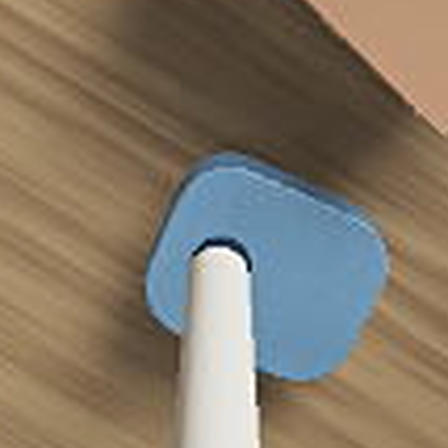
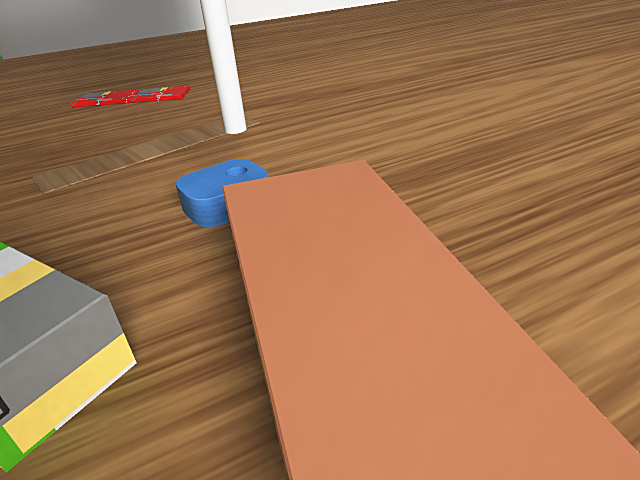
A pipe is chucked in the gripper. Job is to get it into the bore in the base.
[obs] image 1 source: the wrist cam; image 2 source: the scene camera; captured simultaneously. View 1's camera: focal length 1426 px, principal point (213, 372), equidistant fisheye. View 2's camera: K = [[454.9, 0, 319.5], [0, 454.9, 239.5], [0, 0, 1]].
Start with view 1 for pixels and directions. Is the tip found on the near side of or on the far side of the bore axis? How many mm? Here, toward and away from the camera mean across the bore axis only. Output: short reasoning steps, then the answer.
View 1: tip at (217, 276), bore at (220, 265)
View 2: tip at (235, 129), bore at (236, 171)
Let g be the gap along the axis, d the offset away from view 1's camera, and s the offset to the right in view 1
s ≈ -0.5 mm
In view 1 it looks 1.9 mm out along the axis: 0.27 g + 0.96 d = 1.9
In view 2 it looks 18.9 mm out along the axis: 0.92 g + 0.27 d - 0.3 s = 18.9
Solving: g = 21.6 mm, d = -4.1 mm
Final answer: Near side, 4.1 mm
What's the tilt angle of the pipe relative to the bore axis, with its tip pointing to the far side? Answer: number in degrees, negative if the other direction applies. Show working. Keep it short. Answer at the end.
If it were straight, the pipe would be seen about 16° from end-on
It's seen about 16° from end-on
Its back end leans 16 - 16 = 0°
Final answer: 0
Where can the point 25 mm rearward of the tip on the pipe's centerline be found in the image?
(217, 322)
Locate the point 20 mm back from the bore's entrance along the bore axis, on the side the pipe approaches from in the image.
(221, 296)
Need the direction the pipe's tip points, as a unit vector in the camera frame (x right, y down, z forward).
[0.01, -0.34, 0.94]
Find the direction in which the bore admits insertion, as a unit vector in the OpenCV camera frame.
[0.00, -0.34, 0.94]
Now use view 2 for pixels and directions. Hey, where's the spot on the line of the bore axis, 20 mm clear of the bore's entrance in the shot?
(229, 132)
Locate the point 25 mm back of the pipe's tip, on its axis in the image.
(226, 74)
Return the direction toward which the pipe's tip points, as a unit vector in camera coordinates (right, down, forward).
[0.07, 0.83, 0.55]
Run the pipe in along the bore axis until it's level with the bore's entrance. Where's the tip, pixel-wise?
(243, 172)
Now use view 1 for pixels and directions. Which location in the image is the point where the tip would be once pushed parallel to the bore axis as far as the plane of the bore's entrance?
(217, 244)
